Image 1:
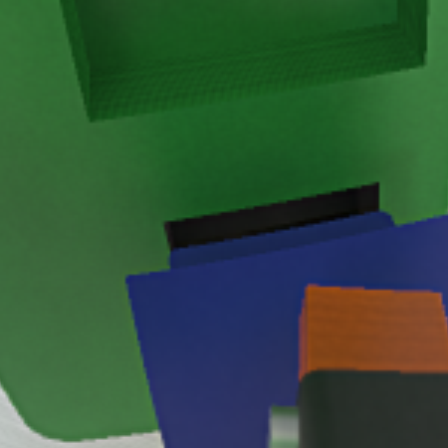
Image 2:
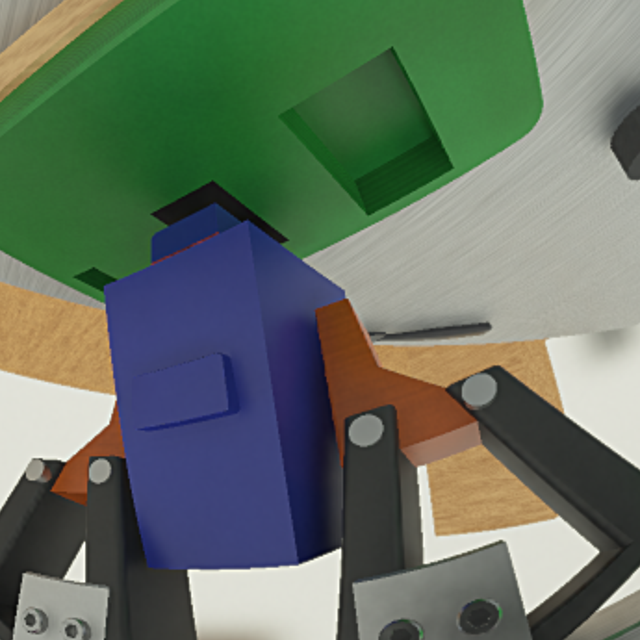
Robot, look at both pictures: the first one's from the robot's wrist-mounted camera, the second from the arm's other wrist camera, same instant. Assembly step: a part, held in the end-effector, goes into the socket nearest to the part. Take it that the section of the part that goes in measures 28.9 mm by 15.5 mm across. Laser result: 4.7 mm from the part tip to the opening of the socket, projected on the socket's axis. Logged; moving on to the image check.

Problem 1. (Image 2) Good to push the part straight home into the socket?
Yes. It's lined up and straight, so push it straight in.
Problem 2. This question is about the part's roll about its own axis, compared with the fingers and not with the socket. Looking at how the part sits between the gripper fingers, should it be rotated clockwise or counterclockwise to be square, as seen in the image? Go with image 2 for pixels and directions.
Clockwise
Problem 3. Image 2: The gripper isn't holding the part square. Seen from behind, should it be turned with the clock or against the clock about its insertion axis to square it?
It should be turned with the clock.
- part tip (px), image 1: [283, 268]
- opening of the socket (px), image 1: [277, 243]
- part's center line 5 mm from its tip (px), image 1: [291, 295]
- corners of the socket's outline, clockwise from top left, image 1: [162, 222], [379, 182], [378, 258], [181, 297]
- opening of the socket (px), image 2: [224, 229]
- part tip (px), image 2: [226, 246]
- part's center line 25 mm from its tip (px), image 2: [241, 358]
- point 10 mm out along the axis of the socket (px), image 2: [229, 268]
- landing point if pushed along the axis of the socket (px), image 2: [223, 228]
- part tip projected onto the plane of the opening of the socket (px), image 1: [276, 243]
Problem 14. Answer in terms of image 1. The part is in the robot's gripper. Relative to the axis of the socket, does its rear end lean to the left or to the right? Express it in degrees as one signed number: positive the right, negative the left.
0
